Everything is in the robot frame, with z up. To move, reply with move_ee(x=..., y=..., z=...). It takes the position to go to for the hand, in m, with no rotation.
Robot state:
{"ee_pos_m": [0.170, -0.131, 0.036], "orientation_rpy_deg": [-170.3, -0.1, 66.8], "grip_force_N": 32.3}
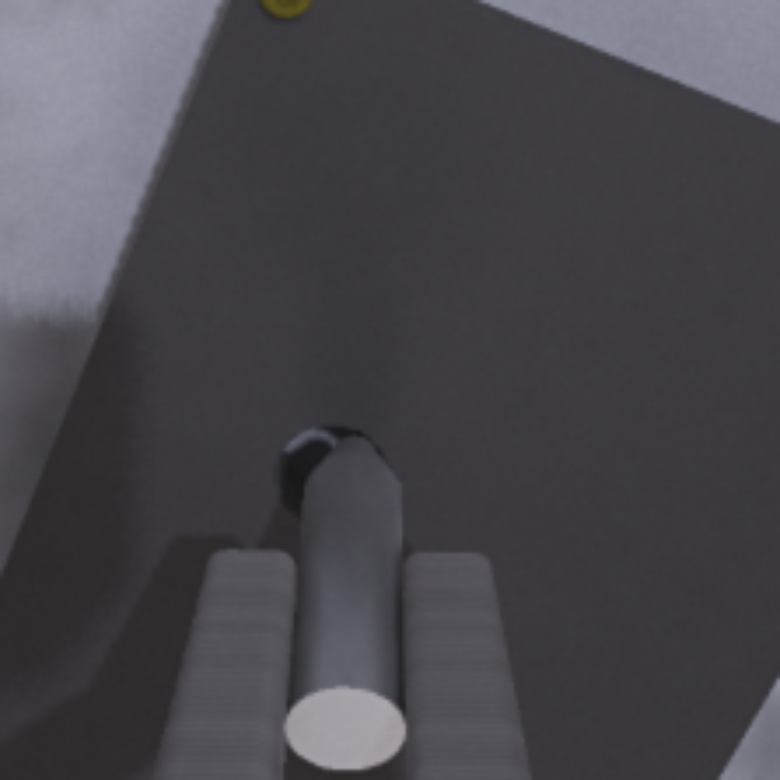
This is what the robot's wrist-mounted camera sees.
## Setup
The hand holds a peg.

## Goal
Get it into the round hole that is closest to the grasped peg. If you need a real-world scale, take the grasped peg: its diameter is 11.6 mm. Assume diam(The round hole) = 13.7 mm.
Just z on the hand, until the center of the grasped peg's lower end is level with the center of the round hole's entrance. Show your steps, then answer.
Now at [0.170, -0.131, 0.036]
Move by [0.000, 0.000, -0.001]
x: 0.170 + 0.000 = 0.170
y: -0.131 + 0.000 = -0.131
z: 0.036 - 0.001 = 0.035
Answer: move_ee(x=0.170, y=-0.131, z=0.035)
